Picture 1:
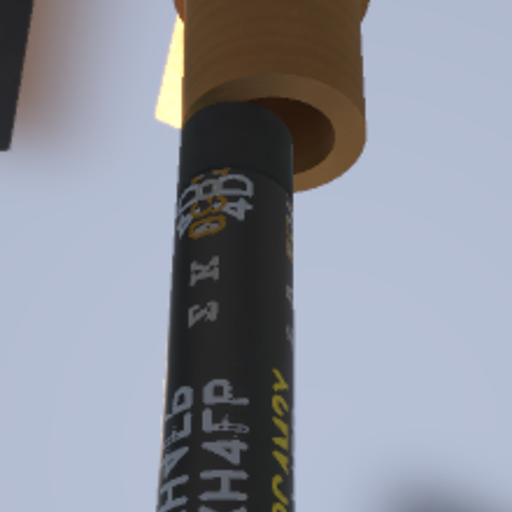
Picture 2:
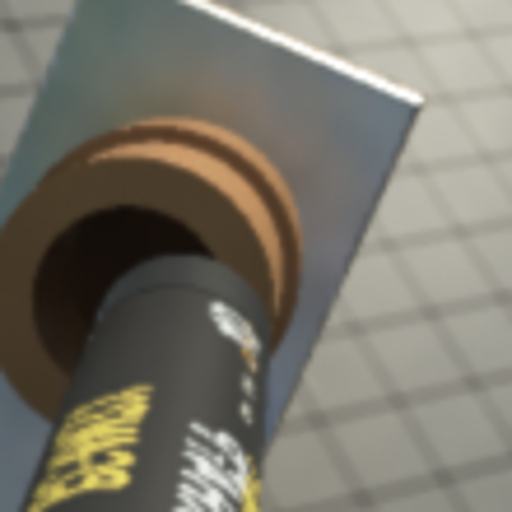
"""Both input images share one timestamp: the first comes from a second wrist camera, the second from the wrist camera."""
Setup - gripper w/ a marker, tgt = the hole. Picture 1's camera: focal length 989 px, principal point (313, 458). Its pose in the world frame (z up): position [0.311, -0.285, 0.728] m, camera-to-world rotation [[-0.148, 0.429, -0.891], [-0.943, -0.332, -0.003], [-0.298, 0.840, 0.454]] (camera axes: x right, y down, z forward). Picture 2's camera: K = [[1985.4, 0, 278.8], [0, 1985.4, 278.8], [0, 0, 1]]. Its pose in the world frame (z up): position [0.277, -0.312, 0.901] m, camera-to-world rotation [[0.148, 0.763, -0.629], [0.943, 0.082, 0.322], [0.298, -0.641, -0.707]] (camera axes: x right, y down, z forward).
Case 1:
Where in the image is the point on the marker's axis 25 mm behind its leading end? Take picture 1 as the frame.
(233, 271)

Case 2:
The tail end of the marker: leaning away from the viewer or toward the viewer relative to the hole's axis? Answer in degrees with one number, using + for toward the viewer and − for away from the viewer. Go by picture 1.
7

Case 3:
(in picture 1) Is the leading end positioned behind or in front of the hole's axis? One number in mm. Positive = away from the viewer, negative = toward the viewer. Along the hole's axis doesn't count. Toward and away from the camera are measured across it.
-2.9

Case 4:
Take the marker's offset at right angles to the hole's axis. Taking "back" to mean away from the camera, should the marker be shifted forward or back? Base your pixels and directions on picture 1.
back

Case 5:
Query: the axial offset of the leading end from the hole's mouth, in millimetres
2.5

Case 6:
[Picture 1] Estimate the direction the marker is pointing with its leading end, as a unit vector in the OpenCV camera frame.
[-0.01, -0.89, 0.46]

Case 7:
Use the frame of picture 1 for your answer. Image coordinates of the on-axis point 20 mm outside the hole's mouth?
(275, 250)

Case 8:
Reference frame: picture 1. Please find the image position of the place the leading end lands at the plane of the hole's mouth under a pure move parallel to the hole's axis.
(236, 126)

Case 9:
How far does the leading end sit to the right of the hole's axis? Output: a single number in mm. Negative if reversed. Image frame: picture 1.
-5.7

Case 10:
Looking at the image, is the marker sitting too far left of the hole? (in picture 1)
Yes

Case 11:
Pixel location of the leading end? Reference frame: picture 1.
(236, 140)

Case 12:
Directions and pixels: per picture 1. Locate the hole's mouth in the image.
(273, 139)

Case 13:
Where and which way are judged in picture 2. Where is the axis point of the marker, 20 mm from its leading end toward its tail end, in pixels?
(169, 398)

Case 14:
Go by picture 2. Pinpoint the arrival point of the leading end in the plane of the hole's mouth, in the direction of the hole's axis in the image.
(185, 334)

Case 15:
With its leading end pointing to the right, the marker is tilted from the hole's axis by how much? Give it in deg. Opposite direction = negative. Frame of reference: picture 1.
1

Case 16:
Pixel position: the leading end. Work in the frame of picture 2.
(183, 338)

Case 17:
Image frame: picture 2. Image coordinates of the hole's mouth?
(128, 302)

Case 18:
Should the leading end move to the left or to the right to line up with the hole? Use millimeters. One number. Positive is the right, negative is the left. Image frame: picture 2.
-5.5

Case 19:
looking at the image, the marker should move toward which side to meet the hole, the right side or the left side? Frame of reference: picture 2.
the left side
